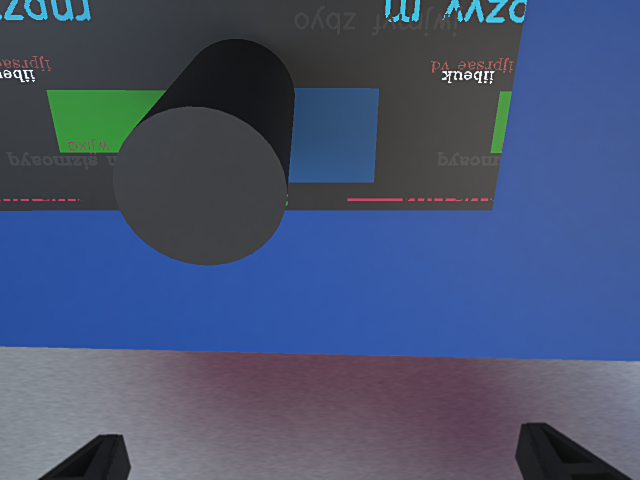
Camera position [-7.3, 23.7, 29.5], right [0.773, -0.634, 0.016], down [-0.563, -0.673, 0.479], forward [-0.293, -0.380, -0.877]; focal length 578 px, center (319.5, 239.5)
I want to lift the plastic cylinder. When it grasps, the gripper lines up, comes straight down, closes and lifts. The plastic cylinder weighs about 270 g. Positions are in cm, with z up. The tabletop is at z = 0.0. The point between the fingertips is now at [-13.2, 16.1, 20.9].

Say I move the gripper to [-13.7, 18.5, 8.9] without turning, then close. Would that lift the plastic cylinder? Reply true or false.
false

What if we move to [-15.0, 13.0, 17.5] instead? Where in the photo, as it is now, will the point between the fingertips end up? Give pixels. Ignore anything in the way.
[341, 439]

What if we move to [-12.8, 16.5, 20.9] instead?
[326, 424]

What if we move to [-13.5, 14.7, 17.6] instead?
[344, 381]

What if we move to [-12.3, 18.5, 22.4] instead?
[276, 415]

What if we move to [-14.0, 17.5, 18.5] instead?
[258, 348]

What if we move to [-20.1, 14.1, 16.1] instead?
[197, 457]

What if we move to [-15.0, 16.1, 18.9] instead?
[266, 414]
